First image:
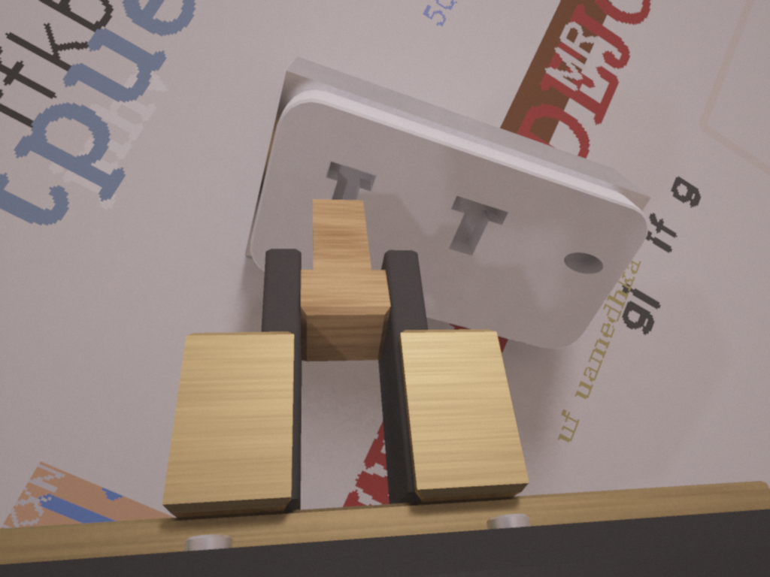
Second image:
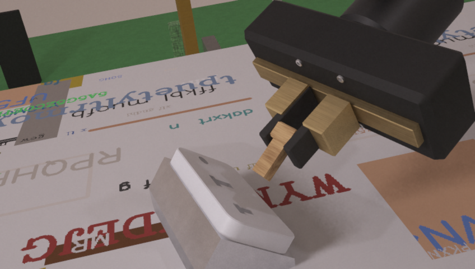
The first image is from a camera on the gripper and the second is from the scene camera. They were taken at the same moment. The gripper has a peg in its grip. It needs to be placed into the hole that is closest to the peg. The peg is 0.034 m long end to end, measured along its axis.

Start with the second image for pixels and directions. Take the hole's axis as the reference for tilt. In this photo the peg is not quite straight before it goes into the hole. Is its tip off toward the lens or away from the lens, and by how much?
Toward the lens, 14°
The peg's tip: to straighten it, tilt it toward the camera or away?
Away, by 14°.
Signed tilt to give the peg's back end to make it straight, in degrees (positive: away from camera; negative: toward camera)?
-14°
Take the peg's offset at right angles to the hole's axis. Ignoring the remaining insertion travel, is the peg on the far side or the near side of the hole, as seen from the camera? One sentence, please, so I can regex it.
It is on the near side.
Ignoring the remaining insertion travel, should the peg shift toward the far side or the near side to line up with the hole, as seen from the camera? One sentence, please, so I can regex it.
It should shift toward the far side.
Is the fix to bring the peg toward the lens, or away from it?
Away from the lens, 2.8 mm.
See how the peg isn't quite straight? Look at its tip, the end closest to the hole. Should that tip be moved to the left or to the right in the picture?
Right
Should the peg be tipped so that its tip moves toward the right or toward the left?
Its tip should move toward the right.
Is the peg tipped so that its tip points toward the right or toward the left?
Its tip points toward the left.
